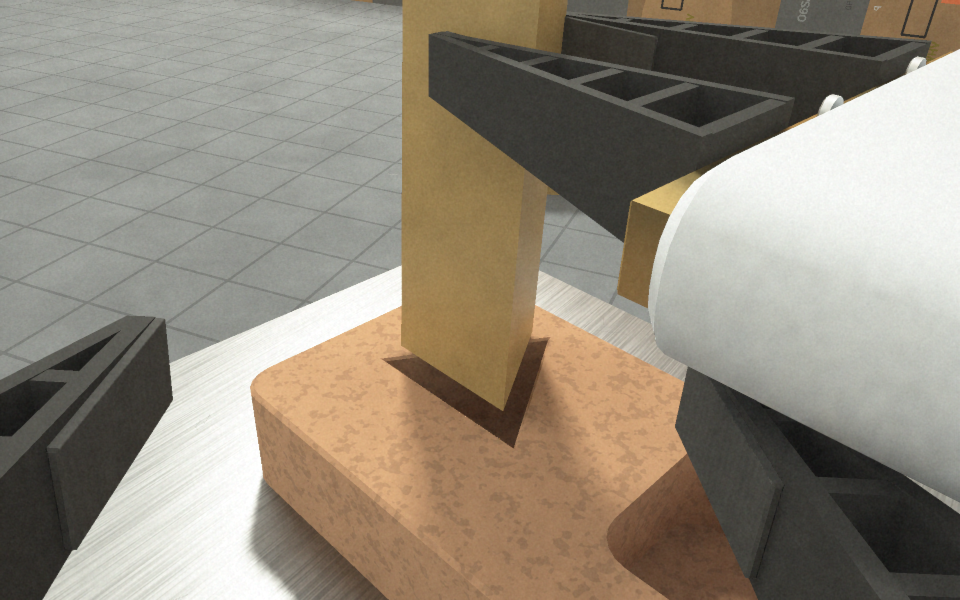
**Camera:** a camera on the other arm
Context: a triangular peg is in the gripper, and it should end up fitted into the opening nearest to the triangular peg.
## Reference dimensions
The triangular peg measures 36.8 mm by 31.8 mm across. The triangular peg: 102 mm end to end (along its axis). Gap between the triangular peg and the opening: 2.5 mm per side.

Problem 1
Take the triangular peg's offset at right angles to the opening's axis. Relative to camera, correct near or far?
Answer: Near

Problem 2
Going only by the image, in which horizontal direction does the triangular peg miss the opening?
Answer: Leftward
